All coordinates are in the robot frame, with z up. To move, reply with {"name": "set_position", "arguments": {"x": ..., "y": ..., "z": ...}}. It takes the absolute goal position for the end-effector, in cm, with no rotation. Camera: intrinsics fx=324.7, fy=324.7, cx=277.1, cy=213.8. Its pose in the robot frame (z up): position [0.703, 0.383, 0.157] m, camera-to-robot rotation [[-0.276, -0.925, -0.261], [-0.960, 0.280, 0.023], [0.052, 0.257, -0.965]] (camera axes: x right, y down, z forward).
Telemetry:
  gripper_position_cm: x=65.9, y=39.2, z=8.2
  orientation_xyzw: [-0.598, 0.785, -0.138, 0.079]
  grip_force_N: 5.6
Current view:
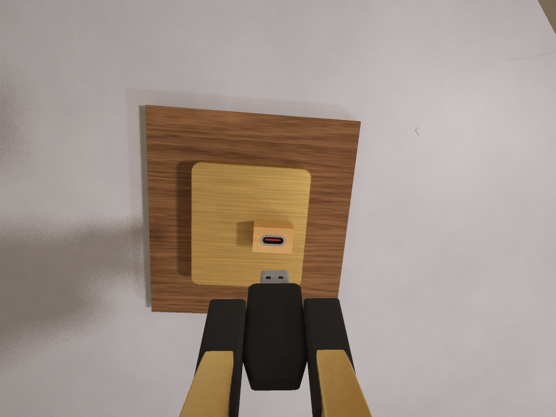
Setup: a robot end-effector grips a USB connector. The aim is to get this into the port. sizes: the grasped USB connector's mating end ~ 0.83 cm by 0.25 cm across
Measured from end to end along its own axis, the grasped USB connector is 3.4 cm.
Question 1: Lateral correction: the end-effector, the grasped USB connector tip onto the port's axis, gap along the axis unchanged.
{"name": "set_position", "arguments": {"x": 65.4, "y": 39.2, "z": 8.2}}
